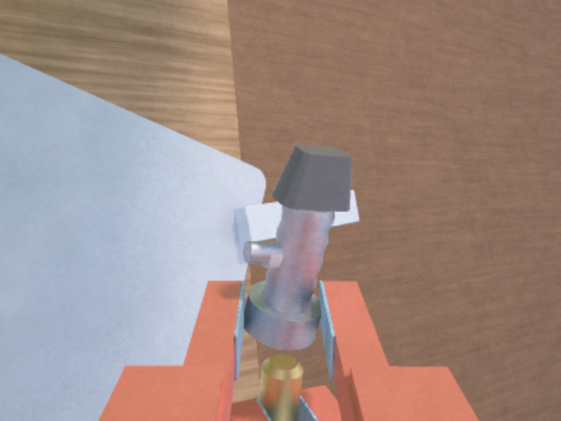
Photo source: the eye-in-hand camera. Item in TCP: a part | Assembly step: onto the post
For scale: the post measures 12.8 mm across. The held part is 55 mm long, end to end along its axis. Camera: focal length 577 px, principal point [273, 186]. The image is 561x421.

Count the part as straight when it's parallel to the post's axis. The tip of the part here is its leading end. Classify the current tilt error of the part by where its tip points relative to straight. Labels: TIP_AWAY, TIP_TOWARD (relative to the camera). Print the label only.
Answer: TIP_AWAY
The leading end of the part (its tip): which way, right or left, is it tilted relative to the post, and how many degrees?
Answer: Left, 7°
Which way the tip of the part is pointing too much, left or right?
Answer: It points too much to the left.
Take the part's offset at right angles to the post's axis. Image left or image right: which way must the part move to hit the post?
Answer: Image right
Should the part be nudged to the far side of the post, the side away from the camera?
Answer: Yes
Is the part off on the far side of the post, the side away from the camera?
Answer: No
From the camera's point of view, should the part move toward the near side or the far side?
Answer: Toward the far side.
